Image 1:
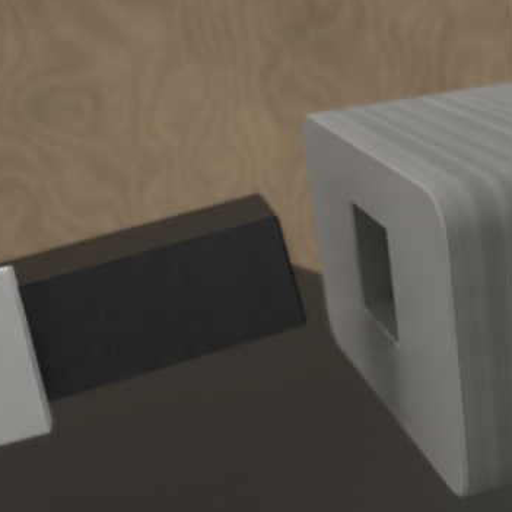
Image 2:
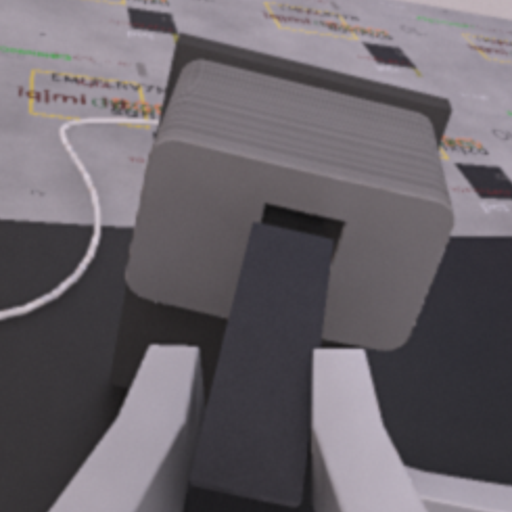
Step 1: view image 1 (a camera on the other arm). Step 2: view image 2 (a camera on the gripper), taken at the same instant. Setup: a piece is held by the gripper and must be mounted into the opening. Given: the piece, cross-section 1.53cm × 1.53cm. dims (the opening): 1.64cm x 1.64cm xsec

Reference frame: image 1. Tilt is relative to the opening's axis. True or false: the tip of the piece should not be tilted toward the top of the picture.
True
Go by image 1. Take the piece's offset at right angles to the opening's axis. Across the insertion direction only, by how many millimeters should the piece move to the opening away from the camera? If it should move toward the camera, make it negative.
-1.0 mm
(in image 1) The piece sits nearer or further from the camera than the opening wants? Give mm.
Further, 1.0 mm.
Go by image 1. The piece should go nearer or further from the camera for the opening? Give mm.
Nearer, 1.0 mm.
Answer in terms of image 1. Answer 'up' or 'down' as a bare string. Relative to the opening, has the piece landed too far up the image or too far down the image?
up
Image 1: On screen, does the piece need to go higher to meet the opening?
No
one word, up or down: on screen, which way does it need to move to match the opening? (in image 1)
down
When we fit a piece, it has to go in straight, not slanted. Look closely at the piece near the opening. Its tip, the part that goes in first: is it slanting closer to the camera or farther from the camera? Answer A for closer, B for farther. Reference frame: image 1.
A
